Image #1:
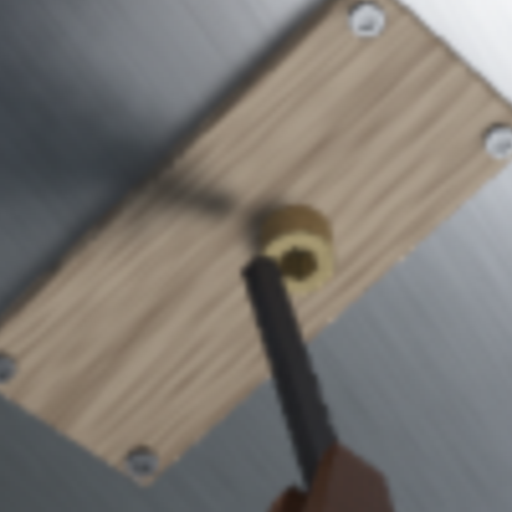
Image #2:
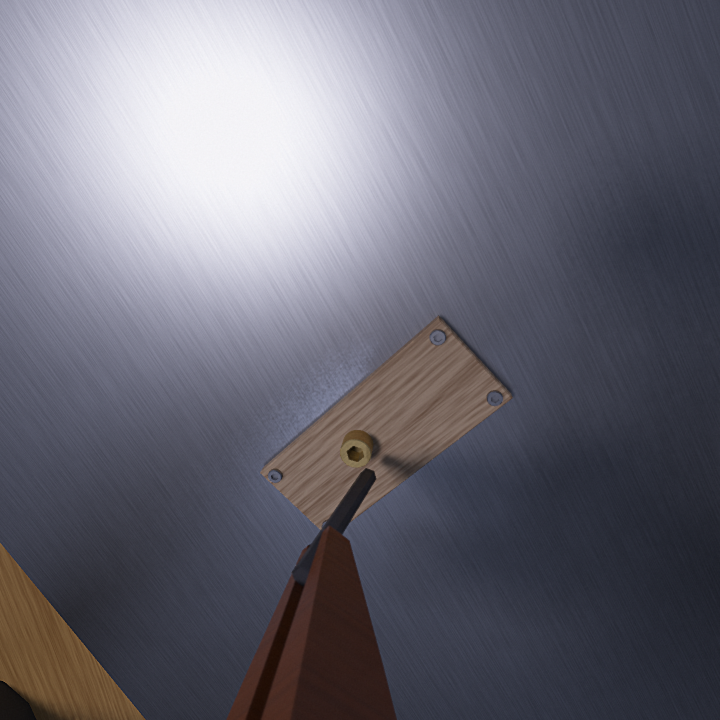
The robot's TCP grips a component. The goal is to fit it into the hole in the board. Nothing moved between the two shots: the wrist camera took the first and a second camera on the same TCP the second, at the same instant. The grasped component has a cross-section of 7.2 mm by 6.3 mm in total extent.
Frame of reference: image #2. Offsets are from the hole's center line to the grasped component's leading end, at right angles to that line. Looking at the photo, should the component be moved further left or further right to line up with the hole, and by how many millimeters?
Further left, 7.5 mm
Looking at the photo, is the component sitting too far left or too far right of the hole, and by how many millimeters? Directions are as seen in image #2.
Too far right, 7.5 mm
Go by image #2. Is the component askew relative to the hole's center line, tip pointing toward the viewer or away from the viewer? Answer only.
Away
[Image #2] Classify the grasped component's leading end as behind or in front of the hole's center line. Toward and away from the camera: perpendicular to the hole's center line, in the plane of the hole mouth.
Behind
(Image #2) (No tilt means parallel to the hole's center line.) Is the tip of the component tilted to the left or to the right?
The tip is tilted to the right.
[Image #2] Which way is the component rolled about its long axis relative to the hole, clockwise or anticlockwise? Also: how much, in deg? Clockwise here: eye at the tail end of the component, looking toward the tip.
Anticlockwise, 4 degrees
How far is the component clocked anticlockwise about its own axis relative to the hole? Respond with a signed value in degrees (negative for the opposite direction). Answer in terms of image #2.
+4
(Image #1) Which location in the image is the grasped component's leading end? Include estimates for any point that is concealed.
(260, 269)
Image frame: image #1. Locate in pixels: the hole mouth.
(297, 264)
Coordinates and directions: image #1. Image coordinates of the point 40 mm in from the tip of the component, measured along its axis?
(312, 433)
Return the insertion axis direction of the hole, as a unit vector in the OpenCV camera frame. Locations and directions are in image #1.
[-0.12, -0.40, 0.91]
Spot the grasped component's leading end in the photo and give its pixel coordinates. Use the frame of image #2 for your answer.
(368, 475)
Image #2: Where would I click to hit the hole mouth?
(355, 454)
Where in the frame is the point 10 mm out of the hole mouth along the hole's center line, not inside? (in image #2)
(352, 465)
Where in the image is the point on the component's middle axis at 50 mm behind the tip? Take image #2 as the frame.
(326, 539)
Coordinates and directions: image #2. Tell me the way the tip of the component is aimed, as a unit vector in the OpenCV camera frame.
[0.29, -0.22, 0.93]
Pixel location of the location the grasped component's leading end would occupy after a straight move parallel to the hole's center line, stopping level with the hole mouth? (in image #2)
(370, 465)
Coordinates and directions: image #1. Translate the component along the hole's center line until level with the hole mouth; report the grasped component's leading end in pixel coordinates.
(259, 243)
